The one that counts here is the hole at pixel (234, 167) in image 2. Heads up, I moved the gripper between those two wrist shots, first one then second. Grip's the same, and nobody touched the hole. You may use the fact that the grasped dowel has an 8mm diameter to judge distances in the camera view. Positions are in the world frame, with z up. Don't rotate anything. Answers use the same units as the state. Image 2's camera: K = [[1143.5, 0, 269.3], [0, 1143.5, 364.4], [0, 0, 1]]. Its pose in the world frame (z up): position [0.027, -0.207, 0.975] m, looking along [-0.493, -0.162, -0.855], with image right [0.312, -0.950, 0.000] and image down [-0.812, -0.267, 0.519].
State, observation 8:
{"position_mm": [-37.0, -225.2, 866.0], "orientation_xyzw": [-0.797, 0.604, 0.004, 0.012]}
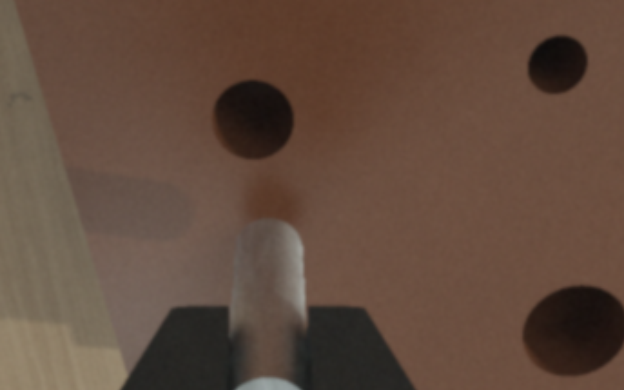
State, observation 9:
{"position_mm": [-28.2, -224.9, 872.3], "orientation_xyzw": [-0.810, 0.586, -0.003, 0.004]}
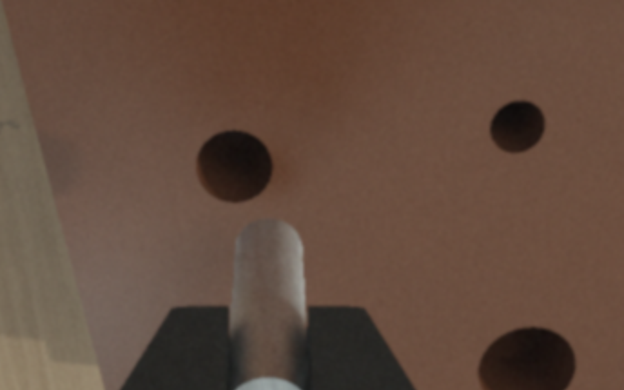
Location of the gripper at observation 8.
[-37.0, -225.2, 866.0]
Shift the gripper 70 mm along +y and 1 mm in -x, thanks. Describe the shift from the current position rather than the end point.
[-1.0, 70.0, 0.0]
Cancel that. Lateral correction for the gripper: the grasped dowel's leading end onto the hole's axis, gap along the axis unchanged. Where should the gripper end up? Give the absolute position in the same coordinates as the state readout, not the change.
[-24.3, -219.0, 872.3]
